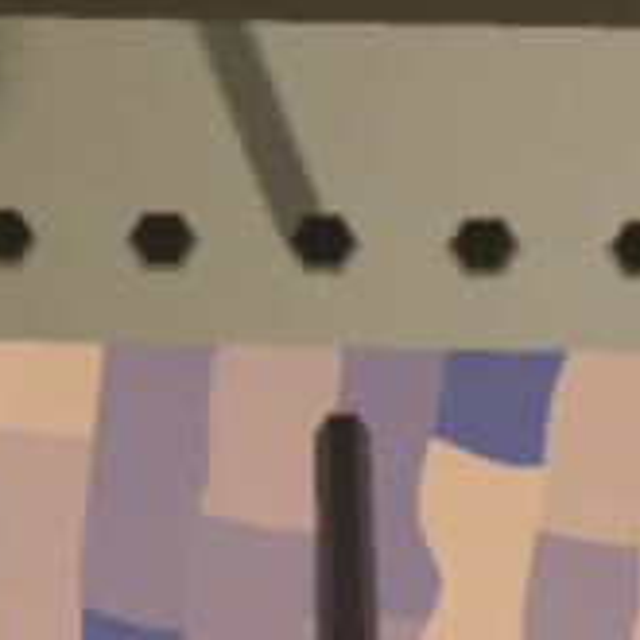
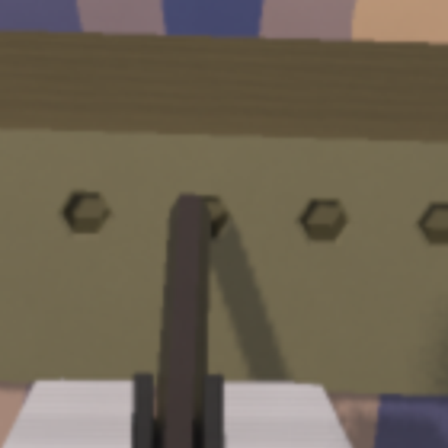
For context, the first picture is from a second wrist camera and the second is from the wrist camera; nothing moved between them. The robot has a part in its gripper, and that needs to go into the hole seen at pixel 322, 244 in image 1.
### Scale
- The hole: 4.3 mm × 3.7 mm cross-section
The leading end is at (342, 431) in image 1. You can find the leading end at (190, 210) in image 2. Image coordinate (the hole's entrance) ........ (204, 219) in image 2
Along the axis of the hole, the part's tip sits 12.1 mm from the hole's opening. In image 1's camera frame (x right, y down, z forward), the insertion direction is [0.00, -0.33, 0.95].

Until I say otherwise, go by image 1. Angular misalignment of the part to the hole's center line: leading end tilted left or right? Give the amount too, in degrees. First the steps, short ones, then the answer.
Leading end at (342, 431)
10 mm back along its center line: (345, 535)
If it were straight, that would be at (341, 535)
The difference has a component of 3.6 px right
At about 17.54 px/mm, that's 3.6 / 17.54 = 0.2 mm
Its rear end leans asin(0.2 / 10) = 1° that way, so its leading end points left
Answer: 1° left

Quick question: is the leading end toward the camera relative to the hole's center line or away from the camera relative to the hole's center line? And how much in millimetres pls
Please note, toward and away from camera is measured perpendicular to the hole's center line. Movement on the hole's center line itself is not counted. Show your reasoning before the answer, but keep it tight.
Image 1: leading end at (342, 431), hole at (322, 244)
Image 2: leading end at (190, 210), hole at (204, 219)
Let g be the gap along the axis, d the offset away from image 1's camera, and s the offset to the right in image 1
s ≈ 1.4 mm
In image 1 it looks 11.1 mm out along the axis: 0.51 g + 0.86 d - 0.01 s = 11.1
In image 2 it looks -0.7 mm out along the axis: 0.38 g - 0.92 d - 0.04 s = -0.7
Solving: g = 12.1 mm, d = 5.7 mm
Answer: 5.7 mm away
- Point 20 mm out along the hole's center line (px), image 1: (318, 428)
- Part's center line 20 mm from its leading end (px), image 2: (185, 318)
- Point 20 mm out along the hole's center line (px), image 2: (207, 319)
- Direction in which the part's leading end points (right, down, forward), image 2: [0.04, -0.17, 0.98]
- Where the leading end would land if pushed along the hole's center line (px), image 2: (189, 156)
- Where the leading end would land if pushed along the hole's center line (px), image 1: (343, 321)

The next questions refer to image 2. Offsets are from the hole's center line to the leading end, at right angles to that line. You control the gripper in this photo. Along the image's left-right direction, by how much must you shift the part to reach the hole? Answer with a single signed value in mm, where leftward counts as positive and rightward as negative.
-1.2 mm
